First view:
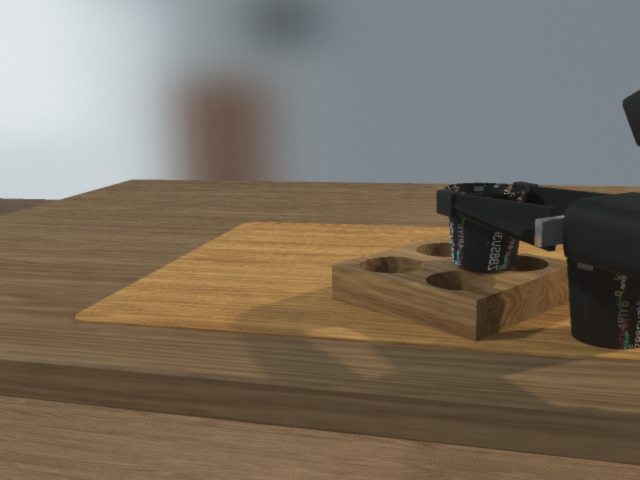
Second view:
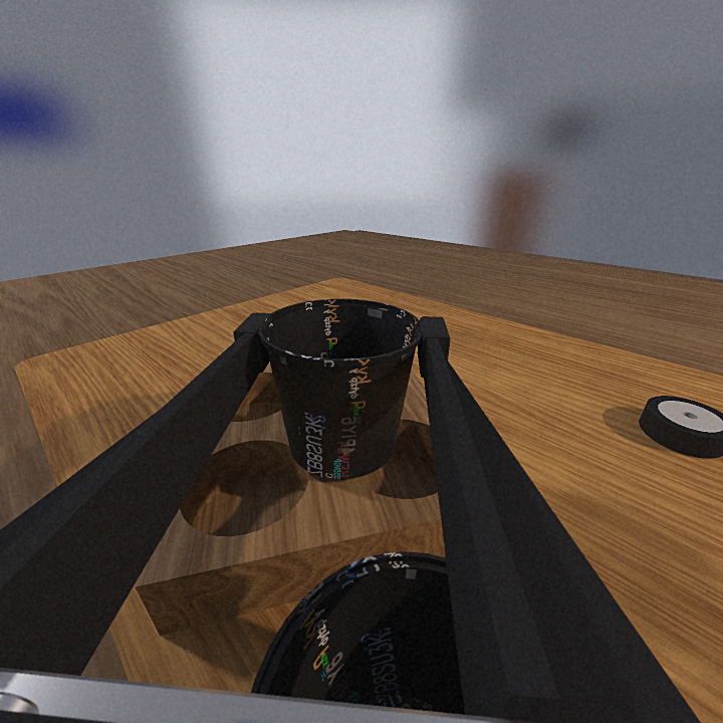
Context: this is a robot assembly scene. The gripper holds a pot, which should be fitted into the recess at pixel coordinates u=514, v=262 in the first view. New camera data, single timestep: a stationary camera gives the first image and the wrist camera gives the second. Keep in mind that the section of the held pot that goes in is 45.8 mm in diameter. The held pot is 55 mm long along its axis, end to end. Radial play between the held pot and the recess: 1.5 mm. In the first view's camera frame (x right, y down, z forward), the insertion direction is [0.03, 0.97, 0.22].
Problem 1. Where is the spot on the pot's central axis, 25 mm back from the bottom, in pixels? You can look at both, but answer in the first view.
[485, 228]
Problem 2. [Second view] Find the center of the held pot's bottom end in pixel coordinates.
[342, 440]
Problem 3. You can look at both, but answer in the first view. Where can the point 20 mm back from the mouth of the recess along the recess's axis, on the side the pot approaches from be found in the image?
[515, 236]
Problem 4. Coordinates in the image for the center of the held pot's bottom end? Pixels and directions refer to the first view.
[483, 262]
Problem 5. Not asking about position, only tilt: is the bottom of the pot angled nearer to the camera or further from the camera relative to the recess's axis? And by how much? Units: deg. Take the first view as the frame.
nearer, 1 deg
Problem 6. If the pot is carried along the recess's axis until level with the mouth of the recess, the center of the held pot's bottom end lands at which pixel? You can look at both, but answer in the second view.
[342, 445]
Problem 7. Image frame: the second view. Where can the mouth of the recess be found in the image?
[401, 453]
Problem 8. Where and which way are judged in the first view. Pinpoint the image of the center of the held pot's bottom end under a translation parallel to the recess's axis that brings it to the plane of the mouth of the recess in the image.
[483, 266]
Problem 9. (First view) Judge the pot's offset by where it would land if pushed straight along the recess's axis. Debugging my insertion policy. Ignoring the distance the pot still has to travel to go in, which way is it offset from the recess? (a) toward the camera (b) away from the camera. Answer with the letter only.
a
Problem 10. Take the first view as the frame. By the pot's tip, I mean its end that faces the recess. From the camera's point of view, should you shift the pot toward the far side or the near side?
The far side
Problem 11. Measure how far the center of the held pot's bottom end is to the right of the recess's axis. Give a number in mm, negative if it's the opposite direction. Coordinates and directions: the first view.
-22
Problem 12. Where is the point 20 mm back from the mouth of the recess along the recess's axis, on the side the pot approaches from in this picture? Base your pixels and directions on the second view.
[403, 415]
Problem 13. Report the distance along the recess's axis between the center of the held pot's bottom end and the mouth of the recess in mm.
3 mm
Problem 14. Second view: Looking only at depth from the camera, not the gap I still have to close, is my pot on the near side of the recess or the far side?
It's on the far side.
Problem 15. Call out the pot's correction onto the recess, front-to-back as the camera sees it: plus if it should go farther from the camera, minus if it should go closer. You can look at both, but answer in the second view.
-4 mm
